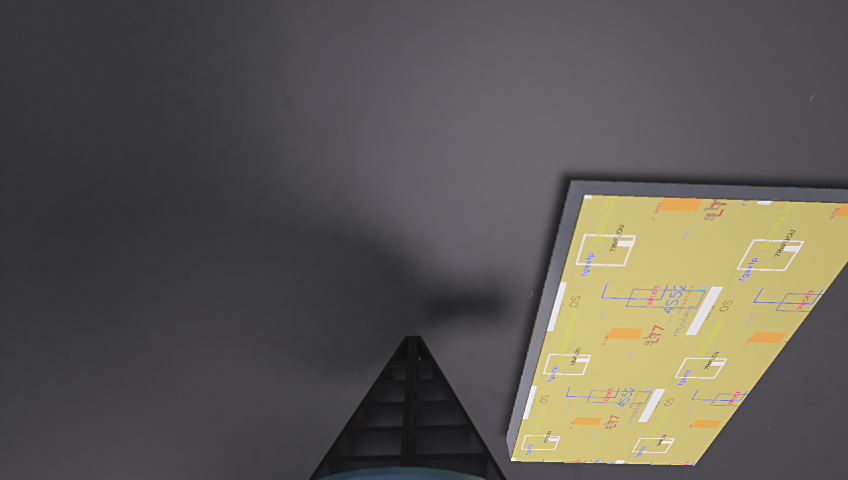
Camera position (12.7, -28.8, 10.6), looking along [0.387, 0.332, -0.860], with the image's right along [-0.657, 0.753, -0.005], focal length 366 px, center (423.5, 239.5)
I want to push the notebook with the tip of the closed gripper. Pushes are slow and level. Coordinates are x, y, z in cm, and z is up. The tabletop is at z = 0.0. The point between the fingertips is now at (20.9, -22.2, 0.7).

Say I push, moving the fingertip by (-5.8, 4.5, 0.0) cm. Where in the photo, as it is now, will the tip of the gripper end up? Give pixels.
(613, 318)

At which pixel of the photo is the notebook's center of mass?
(645, 352)

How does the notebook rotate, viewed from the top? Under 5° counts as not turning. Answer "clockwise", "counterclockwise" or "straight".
clockwise
